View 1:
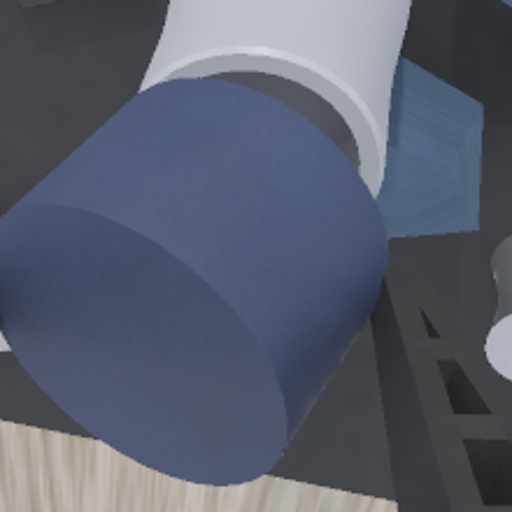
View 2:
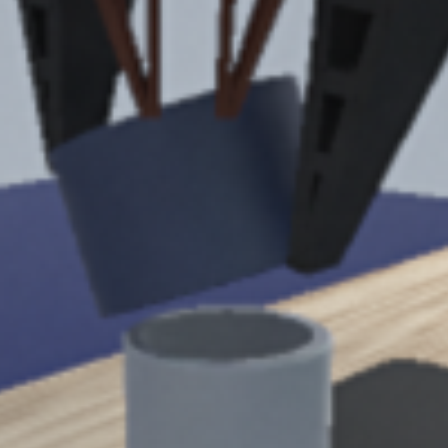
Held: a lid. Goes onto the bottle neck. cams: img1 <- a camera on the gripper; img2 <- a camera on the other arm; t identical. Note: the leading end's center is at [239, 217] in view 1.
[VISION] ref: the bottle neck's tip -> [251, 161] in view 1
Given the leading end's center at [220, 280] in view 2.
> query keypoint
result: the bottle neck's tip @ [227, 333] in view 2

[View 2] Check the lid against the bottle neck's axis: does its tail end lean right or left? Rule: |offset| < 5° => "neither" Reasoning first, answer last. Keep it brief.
Leading end at [220, 280]
20 mm back along its center line: [185, 164]
If it were straight, that would be at [219, 159]
The difference has a component of 34.5 px left
At about 6.12 px/mm, that's 34.5 / 6.12 = 5.6 mm
Its tail end leans asin(5.6 / 20) = 16° that way, so its leading end points right
Answer: Left

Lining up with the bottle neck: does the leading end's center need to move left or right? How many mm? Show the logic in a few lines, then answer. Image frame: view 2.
Leading end at [220, 280], bottle neck at [227, 333]
Gap along the axis ≈ 9.6 mm
Pushed straight on, it lands at [220, 335]
Its miss has a component of 6.8 px left
Scale that way ≈ 5.84 px/mm
Offset = 6.8 / 5.84 = 1.2 mm
Answer: Right, 1.2 mm

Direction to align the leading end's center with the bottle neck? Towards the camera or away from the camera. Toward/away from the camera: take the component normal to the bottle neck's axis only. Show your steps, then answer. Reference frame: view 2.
View 2: leading end at [220, 280], bottle neck at [227, 333]
View 1: leading end at [239, 217], bottle neck at [251, 161]
Let g be the gap along the axis, d the offset away from view 2's camera, and s the offset to the right in view 2
s ≈ -1.2 mm
In view 2 it looks 8.8 mm out along the axis: 0.96 g + 0.29 d = 8.8
In view 1 it looks 7.5 mm out along the axis: 0.63 g - 0.55 d - 0.55 s = 7.5
Solving: g = 9.6 mm, d = -1.4 mm
Answer: Away

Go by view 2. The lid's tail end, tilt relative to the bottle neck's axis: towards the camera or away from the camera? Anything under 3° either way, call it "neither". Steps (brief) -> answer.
If it were straight, the lid would be seen about 76° from end-on
It's seen about 88° from end-on
Its tail end leans 88 - 76 = 12° away from the camera, so its leading end points towards the camera
Answer: Away
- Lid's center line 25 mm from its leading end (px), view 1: [135, 339]
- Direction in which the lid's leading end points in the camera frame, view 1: [0.54, -0.58, 0.61]
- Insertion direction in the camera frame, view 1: [0.22, -0.66, 0.72]
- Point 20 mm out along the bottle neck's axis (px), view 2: [227, 217]
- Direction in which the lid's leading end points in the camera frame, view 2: [0.29, 0.94, 0.15]
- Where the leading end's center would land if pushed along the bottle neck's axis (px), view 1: [250, 172]

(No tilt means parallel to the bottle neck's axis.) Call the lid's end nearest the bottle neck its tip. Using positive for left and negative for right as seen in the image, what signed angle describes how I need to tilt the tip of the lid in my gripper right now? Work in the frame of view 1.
20°
